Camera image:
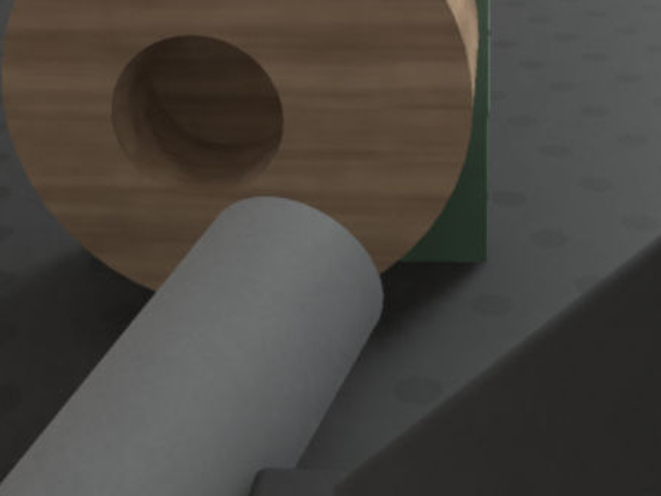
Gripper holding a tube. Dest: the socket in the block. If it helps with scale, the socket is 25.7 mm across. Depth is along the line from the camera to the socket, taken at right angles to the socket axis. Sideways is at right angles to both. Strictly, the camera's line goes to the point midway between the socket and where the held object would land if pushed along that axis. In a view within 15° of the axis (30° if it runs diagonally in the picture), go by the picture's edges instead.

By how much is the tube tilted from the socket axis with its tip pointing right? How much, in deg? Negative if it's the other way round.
9
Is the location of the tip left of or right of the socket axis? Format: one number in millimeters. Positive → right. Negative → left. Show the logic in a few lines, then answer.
Tip at (294, 274), socket at (197, 117)
Gap along the axis ≈ 37.3 mm
Pushed straight in, it lands at (336, 155)
Its miss has a component of 140.8 px right
Scale that way ≈ 6.74 px/mm
Offset = 140.8 / 6.74 = 20.9 mm
=> 20.9
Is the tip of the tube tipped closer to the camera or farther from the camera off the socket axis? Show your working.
If it were straight, the tube would be seen about 30° from end-on
It's seen about 49° from end-on
Its back end leans 49 - 30 = 19° farther from the camera, so its tip points closer to the camera
=> closer
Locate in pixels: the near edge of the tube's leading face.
(323, 213)
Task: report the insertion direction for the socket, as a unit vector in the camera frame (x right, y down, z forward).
[0.01, -0.30, 0.95]
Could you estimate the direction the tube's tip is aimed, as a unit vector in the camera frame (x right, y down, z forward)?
[0.30, -0.49, 0.82]
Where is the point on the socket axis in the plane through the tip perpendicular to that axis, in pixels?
(121, 228)
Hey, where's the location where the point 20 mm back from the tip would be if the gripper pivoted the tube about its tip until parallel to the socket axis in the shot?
(262, 365)
